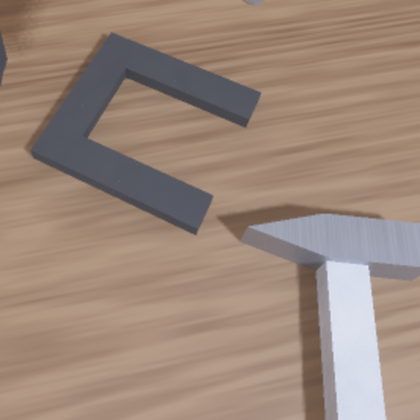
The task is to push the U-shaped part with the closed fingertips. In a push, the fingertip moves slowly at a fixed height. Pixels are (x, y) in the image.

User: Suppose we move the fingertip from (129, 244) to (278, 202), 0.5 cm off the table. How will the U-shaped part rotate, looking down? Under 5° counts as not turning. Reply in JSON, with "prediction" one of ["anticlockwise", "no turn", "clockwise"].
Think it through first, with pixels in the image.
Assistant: In the image, it goes mostly right.
The center of mass is at (136, 119).
The push's line passes below the center of mass.
Pushing right, below the center of mass, turns it counterclockwise.
Answer: {"prediction": "anticlockwise"}
